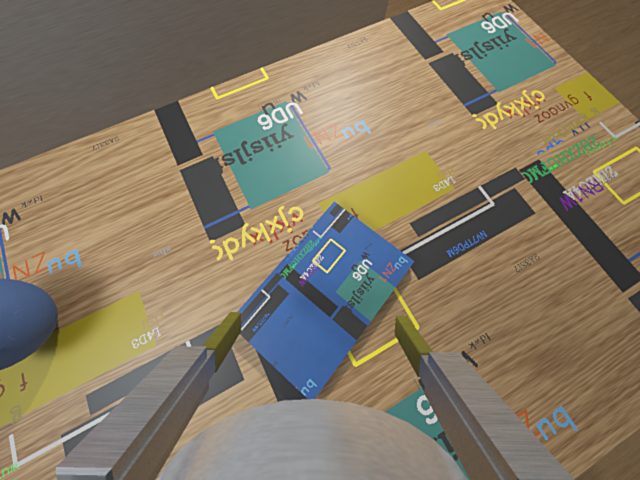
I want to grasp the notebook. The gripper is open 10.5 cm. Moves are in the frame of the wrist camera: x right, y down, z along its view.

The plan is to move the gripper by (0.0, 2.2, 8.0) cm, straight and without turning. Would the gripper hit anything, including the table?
Yes
